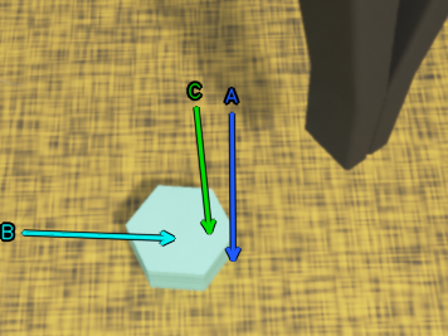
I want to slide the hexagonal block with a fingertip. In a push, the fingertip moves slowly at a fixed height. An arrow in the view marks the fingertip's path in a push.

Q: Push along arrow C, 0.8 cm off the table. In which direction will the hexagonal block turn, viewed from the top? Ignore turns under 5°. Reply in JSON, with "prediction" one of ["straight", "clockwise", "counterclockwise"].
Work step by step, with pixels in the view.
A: The push goes from (196, 108) to (209, 231).
In the view, it goes mostly down.
The center of mass is at (181, 238).
The push's line passes right of the center of mass.
Pushing down, right of the center of mass, turns it clockwise.
Answer: {"prediction": "clockwise"}
